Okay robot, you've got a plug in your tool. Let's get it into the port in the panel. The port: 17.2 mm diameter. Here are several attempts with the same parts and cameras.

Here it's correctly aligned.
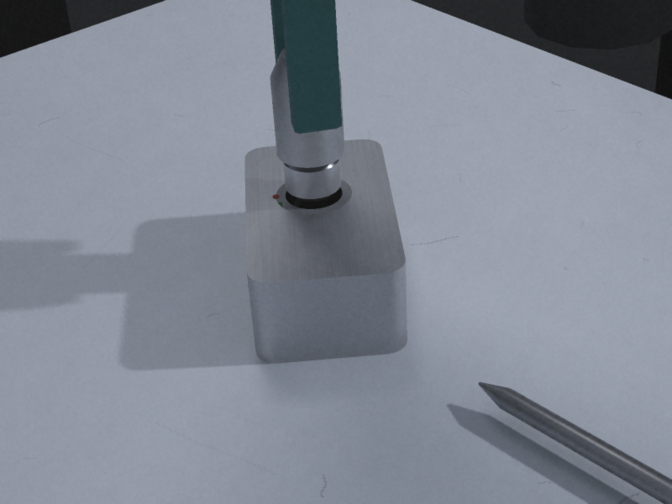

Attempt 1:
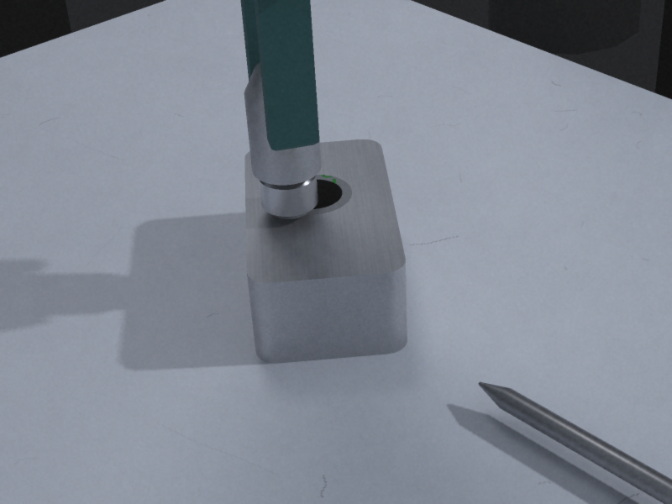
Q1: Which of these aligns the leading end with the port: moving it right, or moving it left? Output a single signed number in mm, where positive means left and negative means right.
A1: -7.3
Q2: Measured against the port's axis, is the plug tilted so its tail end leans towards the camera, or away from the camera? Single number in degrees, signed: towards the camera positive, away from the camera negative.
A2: 0
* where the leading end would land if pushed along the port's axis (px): [290, 211]

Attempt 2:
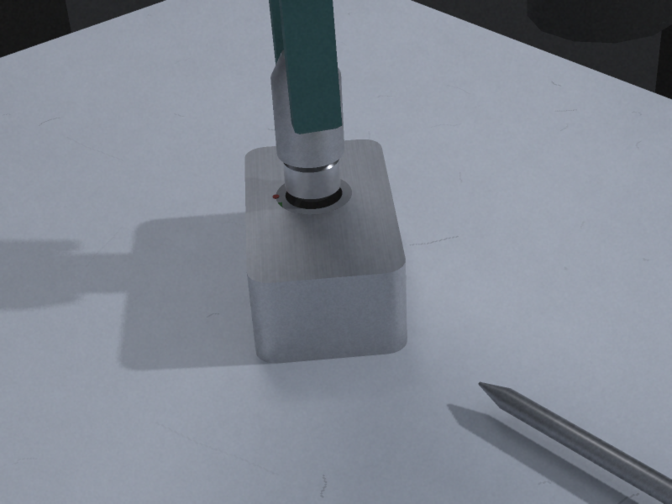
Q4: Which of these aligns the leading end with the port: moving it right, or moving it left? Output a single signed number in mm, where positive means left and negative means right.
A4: -0.1
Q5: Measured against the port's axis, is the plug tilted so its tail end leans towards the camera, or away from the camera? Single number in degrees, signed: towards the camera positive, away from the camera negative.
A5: 0
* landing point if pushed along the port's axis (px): [313, 193]

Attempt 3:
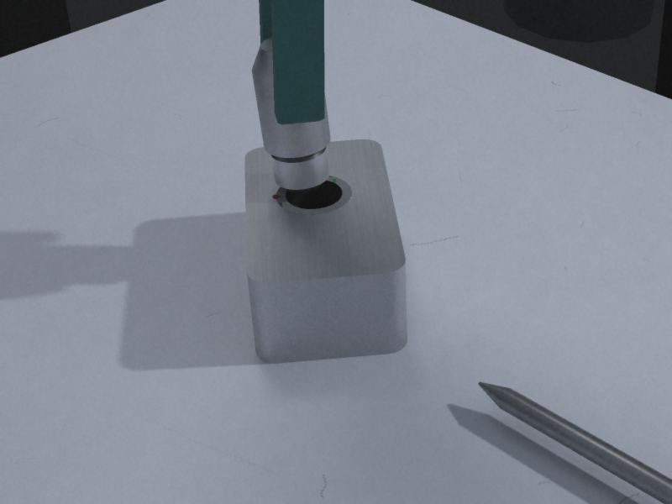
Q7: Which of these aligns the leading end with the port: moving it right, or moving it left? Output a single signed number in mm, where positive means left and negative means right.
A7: -3.0
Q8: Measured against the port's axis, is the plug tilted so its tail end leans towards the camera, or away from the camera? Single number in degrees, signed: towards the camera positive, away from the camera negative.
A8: -2
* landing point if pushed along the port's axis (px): [303, 187]

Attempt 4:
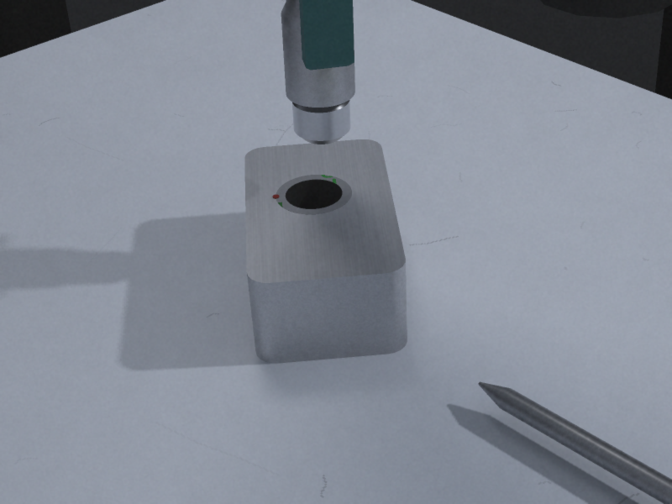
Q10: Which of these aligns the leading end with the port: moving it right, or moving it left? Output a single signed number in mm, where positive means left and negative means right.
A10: +3.8
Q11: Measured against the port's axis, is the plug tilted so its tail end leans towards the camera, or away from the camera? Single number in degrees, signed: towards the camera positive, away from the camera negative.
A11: 0
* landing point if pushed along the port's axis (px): [326, 188]

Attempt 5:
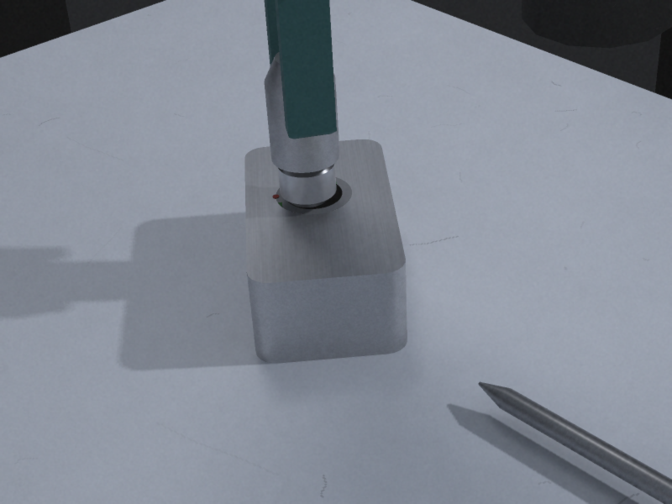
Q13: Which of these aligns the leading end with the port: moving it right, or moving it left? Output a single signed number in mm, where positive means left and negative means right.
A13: -1.6
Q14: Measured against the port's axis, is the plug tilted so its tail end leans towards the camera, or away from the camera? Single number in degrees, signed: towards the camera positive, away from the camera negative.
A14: -1
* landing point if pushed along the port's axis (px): [309, 201]

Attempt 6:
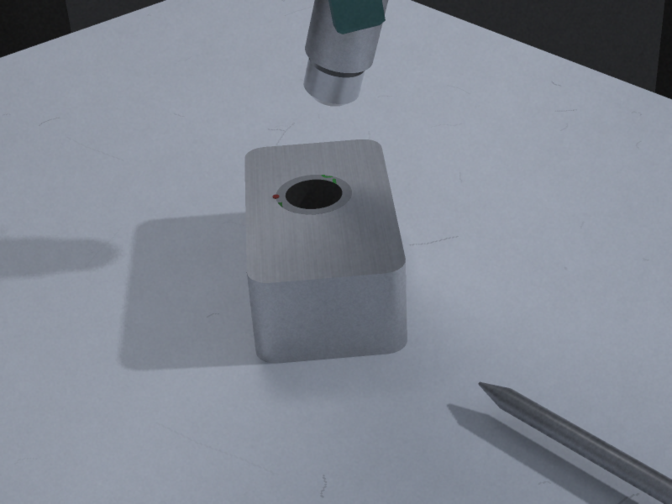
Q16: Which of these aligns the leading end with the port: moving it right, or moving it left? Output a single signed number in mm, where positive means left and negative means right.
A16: +6.7
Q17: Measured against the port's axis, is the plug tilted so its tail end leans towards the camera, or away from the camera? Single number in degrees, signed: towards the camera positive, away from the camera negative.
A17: +6
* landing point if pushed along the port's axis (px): [334, 177]
